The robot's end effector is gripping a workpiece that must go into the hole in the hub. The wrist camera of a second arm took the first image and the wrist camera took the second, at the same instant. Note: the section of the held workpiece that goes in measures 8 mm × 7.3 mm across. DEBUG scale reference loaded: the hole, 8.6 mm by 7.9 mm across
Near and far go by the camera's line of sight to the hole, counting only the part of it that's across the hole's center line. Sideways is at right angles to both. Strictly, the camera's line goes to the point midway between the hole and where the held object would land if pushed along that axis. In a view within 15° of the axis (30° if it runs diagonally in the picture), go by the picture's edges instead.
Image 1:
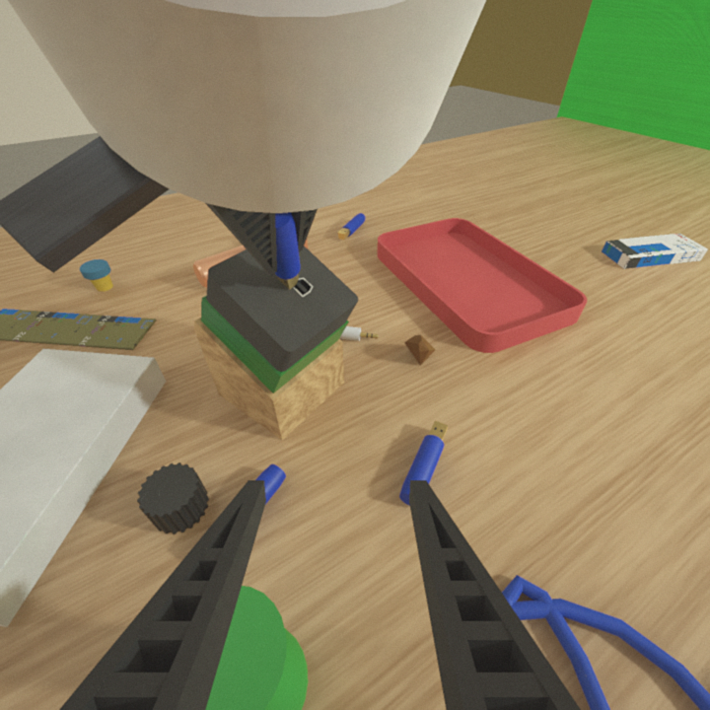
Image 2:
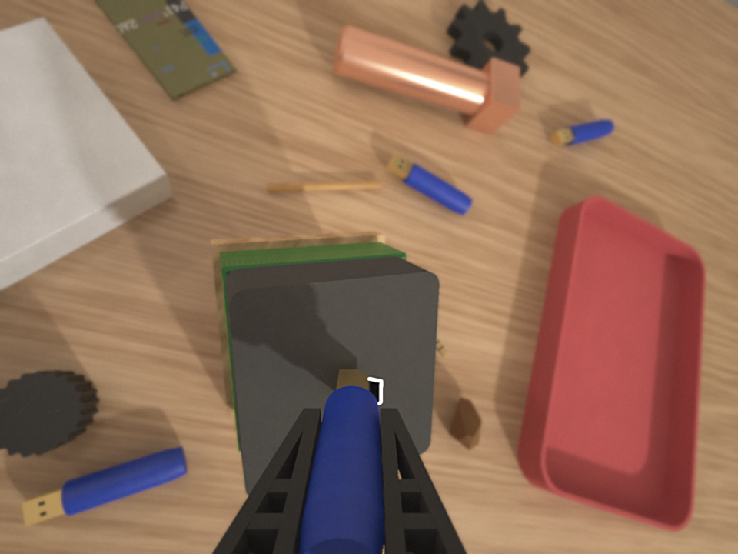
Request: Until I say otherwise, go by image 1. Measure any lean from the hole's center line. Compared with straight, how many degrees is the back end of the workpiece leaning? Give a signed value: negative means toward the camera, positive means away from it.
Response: -17.5°
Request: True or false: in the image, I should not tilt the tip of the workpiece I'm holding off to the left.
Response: False
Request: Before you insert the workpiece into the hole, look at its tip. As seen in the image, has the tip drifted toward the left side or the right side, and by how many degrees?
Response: The right side, 12.5 degrees
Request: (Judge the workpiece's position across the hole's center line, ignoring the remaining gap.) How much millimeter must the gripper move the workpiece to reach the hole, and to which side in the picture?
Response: 7 mm to the right
